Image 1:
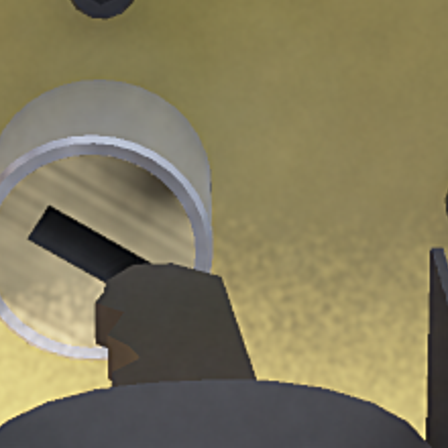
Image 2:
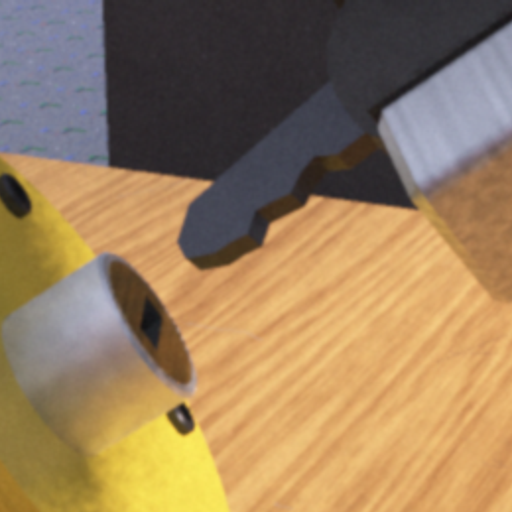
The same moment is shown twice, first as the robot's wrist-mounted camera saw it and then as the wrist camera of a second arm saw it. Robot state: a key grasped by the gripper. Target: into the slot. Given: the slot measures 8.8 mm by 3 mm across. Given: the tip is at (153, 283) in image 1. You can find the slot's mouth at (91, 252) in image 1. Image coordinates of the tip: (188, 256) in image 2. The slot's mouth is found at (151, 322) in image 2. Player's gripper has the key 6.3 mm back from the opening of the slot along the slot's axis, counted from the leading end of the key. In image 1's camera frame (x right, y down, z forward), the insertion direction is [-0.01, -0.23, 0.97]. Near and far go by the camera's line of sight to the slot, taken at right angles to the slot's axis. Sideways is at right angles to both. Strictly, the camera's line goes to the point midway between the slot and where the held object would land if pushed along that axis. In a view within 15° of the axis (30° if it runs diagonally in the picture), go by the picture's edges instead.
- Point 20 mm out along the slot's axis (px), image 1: (76, 386)
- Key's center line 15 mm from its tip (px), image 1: (174, 371)
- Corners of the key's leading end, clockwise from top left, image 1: (133, 264), (172, 263), (172, 302), (134, 304)
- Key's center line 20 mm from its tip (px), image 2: (344, 123)
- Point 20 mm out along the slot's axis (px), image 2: (319, 214)
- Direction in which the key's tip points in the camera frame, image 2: [-0.74, 0.57, 0.35]
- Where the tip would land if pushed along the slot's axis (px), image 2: (138, 289)
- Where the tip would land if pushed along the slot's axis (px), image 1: (154, 246)
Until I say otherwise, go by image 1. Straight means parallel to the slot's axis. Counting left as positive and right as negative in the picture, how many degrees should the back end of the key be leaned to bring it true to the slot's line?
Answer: 5°
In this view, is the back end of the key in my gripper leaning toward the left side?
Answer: No
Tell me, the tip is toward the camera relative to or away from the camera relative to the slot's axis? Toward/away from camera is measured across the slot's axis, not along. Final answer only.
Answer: Toward
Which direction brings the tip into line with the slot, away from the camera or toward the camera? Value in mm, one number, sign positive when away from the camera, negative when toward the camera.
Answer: 1
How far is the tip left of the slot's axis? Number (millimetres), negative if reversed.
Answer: -4
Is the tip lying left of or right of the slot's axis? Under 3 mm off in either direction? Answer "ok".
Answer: Right
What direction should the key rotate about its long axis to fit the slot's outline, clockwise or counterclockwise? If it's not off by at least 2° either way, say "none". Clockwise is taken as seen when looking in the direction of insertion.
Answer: Clockwise
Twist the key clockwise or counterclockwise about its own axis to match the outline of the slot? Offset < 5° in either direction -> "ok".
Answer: Clockwise
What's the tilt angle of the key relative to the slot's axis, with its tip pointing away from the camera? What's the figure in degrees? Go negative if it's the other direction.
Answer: 5
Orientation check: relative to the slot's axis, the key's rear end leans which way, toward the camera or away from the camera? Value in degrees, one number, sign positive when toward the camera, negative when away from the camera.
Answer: 5
